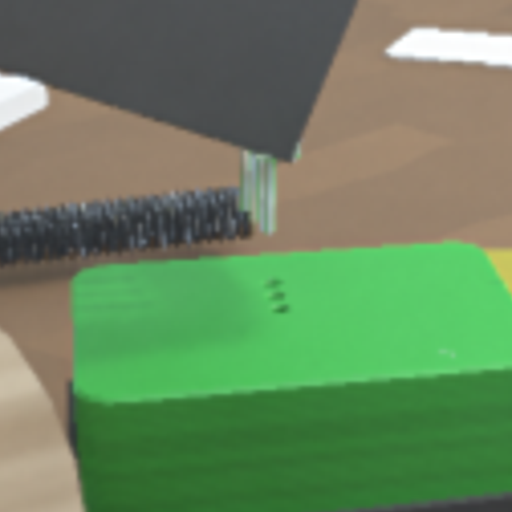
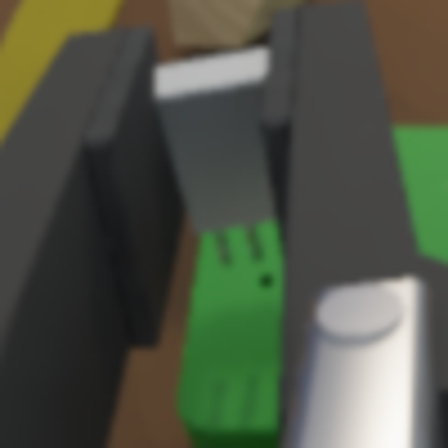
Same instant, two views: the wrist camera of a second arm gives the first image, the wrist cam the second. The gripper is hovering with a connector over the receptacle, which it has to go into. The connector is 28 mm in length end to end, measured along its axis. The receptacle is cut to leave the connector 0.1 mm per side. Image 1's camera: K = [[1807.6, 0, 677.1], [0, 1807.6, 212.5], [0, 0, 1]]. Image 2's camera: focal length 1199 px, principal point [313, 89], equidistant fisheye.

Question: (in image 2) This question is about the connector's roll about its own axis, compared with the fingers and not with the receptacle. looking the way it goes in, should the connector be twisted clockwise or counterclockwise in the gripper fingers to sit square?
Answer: clockwise
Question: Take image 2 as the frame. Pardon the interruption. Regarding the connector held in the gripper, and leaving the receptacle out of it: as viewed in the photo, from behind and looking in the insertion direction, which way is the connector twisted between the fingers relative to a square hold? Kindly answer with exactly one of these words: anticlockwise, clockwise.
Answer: anticlockwise
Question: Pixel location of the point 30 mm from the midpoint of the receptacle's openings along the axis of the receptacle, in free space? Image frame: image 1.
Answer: [267, 1]
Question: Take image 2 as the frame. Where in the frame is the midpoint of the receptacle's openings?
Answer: [295, 281]
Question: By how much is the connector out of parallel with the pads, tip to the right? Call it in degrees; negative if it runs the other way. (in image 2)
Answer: 0
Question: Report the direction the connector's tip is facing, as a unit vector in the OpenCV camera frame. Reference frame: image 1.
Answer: [-0.11, 0.95, 0.30]
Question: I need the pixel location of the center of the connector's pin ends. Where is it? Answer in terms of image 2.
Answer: [258, 257]
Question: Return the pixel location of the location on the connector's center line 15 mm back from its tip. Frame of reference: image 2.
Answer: [236, 165]
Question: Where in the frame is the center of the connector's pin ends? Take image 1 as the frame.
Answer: [255, 219]
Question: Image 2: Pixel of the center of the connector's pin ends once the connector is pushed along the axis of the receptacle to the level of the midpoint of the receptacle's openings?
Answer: [268, 291]
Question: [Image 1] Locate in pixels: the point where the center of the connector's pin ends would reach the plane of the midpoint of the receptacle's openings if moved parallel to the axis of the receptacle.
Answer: [257, 285]
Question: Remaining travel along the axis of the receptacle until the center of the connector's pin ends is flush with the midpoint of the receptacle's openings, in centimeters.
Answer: 0.71 cm
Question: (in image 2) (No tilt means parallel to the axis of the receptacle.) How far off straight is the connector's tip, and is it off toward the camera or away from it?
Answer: 4°, toward the camera
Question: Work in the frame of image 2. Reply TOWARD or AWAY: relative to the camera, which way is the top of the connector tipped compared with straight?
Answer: AWAY
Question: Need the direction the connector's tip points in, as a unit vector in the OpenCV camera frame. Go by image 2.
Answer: [0.12, 0.72, 0.68]
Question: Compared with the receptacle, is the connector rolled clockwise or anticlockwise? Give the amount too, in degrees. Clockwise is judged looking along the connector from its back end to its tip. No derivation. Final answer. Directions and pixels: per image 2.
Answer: 12 degrees anticlockwise
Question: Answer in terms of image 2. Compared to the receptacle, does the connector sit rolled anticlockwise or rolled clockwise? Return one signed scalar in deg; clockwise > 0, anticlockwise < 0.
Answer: -12
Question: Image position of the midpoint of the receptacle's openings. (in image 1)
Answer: [276, 295]
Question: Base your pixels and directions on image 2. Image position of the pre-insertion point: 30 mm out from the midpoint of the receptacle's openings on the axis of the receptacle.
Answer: [254, 110]
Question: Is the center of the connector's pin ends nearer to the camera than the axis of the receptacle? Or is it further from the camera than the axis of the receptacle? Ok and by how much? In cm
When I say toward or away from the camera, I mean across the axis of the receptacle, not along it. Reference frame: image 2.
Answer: 0.05 cm nearer
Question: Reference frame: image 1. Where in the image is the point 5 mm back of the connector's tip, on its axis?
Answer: [257, 171]
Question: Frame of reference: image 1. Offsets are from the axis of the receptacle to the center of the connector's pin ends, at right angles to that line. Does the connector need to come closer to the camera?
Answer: Yes.
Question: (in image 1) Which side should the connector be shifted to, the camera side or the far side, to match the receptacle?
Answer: The camera side, 2.9 mm.
